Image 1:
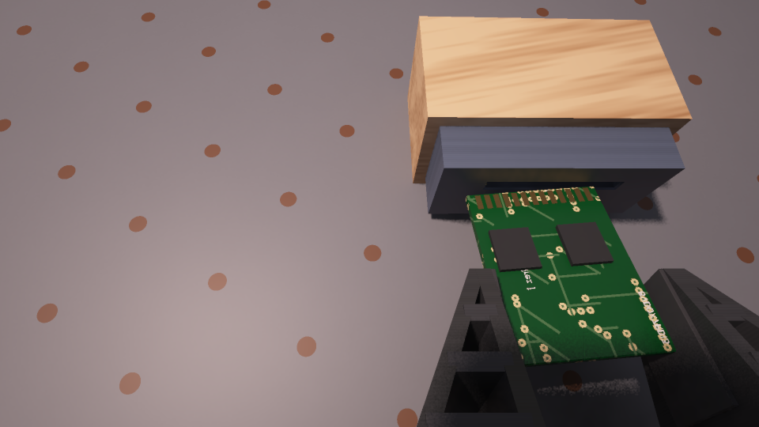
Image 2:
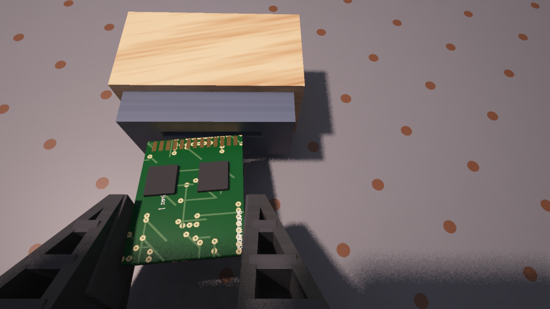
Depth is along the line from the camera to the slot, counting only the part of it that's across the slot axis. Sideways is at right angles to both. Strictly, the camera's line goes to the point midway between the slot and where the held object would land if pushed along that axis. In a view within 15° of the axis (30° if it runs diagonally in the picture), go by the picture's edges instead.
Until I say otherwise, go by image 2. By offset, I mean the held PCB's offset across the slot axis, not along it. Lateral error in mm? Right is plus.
-4.9 mm

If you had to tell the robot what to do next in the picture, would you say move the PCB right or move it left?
I'd say move it right.

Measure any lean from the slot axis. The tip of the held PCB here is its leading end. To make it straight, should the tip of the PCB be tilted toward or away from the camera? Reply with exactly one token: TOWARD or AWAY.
TOWARD

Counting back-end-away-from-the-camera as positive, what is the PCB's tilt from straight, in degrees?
-11 degrees

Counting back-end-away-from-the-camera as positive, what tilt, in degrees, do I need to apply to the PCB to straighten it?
11 degrees

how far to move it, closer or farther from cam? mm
closer, 2.1 mm

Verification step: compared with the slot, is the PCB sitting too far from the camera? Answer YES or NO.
YES

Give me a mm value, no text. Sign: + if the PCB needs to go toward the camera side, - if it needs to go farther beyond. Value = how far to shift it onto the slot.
2.1

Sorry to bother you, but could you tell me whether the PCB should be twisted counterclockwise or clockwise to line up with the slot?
Clockwise
